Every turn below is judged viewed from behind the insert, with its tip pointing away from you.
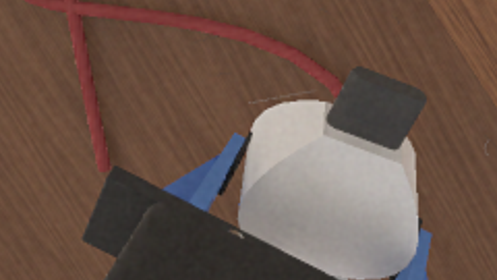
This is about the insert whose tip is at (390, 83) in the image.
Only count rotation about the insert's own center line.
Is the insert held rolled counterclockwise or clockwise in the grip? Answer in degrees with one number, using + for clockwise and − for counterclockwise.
12
